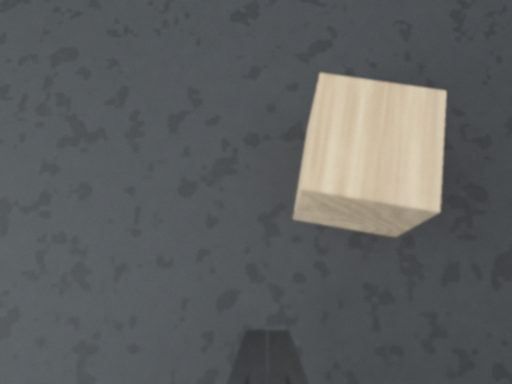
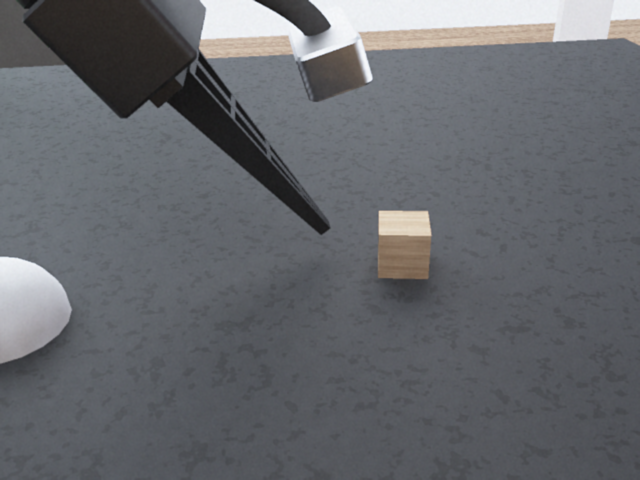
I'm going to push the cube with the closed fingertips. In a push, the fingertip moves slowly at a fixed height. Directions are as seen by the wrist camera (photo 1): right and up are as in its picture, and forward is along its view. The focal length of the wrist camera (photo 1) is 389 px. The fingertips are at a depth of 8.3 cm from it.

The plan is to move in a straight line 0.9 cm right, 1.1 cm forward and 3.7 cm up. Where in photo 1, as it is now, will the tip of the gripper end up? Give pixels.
[302, 173]

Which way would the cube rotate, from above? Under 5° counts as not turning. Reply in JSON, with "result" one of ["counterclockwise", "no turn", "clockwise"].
{"result": "clockwise"}

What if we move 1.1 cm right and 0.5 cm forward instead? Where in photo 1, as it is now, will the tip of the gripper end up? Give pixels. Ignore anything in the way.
[314, 334]

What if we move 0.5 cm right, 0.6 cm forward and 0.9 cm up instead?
[287, 291]
